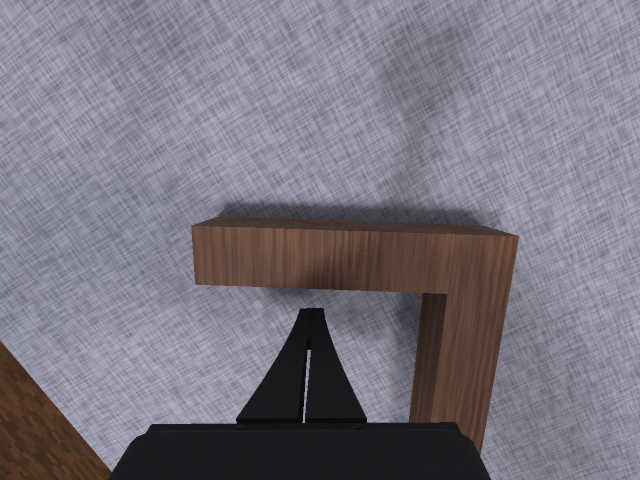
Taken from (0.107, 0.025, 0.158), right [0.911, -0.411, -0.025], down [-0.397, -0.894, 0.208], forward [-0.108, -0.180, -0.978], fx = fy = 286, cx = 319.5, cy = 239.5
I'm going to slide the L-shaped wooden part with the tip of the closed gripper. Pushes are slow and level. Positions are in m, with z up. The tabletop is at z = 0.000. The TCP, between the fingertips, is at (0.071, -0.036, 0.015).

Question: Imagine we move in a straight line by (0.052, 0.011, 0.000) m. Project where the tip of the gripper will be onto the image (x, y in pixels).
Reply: (395, 256)

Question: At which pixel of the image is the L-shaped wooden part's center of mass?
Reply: (395, 311)

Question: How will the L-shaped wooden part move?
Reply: It slides, and turns clockwise by about 10° (seen from above).

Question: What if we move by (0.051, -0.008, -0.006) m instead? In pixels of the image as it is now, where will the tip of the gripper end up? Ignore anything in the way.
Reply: (404, 284)

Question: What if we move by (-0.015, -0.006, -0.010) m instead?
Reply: (294, 321)
